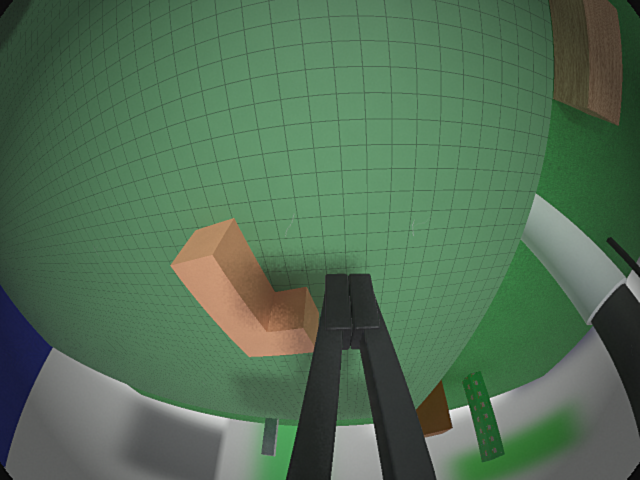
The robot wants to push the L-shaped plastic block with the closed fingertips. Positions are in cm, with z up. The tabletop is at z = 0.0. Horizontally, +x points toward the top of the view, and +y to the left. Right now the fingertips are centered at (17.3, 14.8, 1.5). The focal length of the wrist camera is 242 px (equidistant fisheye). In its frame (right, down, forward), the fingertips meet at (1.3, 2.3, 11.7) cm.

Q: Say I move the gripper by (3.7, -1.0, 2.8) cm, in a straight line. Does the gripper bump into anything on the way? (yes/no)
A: no
